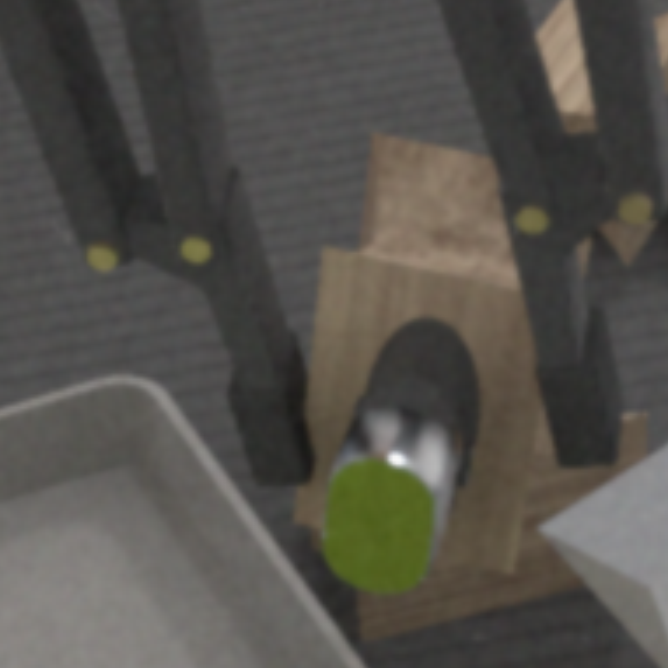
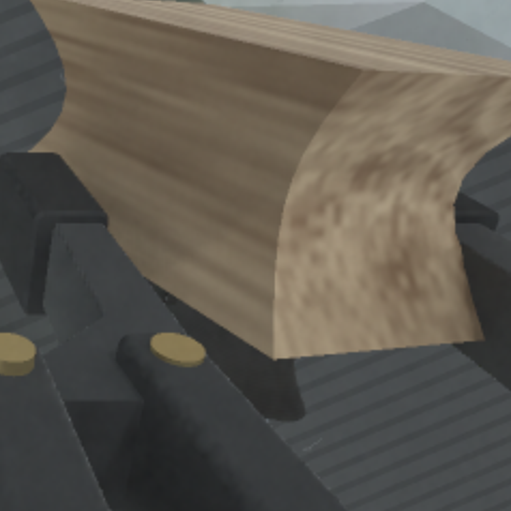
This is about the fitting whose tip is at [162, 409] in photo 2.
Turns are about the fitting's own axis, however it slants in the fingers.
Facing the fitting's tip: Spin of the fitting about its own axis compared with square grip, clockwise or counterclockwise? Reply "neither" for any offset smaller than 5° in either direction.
Clockwise
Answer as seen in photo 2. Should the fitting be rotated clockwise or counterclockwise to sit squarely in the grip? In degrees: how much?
17° clockwise
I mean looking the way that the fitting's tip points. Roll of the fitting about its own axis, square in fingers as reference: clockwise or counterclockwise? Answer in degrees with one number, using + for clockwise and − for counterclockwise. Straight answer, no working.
-17
